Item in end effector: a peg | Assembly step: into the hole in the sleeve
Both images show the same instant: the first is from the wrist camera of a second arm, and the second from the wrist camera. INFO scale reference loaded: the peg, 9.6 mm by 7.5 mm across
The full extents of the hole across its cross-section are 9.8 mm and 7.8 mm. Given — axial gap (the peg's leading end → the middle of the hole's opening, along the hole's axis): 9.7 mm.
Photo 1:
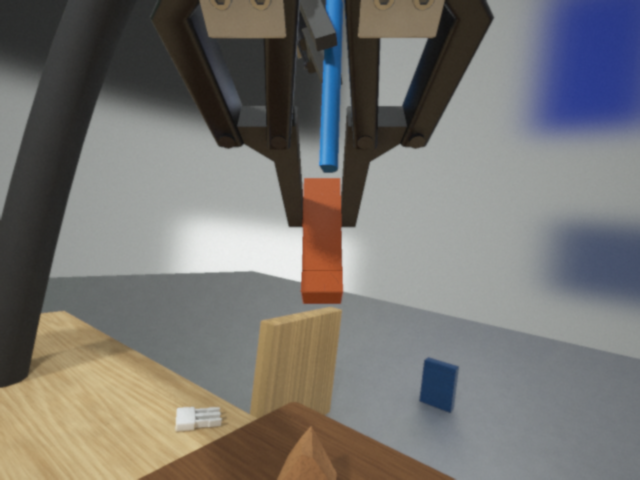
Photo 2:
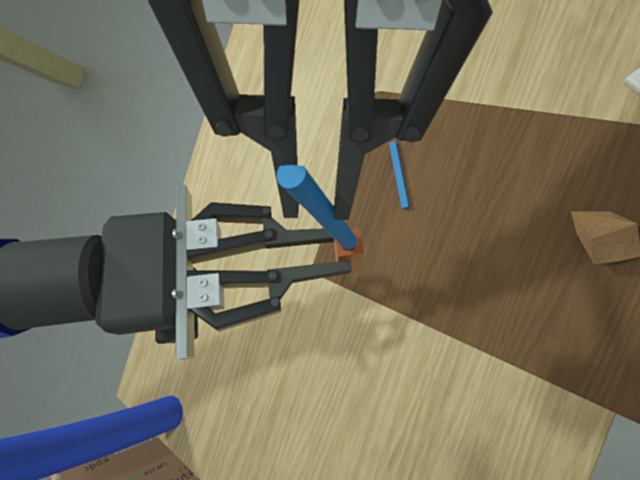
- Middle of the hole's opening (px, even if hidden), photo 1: [322, 188]
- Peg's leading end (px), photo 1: [327, 168]
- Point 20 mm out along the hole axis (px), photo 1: [322, 151]
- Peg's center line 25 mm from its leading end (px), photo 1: [329, 117]
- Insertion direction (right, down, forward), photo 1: [0.00, 0.89, -0.45]
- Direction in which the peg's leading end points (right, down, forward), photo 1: [-0.04, 0.97, -0.23]
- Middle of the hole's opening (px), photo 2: [348, 242]
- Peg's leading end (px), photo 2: [348, 240]
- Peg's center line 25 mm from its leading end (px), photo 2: [337, 228]
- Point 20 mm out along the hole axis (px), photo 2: [349, 230]
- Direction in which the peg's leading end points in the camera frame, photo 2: [0.27, 0.26, 0.93]
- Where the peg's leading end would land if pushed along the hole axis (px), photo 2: [348, 246]
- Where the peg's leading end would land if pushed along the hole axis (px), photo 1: [327, 187]
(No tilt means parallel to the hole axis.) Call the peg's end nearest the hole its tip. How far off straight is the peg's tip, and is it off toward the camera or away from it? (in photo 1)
13°, away from the camera
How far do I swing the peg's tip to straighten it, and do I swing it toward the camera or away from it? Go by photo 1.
13°, toward the camera
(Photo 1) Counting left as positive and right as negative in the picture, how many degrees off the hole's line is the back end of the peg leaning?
-2°
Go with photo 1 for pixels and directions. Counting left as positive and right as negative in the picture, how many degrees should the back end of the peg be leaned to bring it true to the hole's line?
2°
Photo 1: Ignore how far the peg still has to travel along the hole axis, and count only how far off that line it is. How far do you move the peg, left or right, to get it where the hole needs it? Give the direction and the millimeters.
2.4 mm left
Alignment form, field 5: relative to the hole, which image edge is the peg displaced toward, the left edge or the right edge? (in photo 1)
Right edge
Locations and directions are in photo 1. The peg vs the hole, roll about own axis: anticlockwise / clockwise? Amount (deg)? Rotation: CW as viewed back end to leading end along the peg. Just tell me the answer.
15° clockwise
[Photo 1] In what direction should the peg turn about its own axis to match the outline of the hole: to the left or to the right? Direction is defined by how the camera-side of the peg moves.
Right
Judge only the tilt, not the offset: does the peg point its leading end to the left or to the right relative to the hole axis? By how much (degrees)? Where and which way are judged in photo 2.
13° right
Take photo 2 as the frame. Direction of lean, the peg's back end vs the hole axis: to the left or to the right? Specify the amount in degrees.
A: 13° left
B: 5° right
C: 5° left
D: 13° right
A
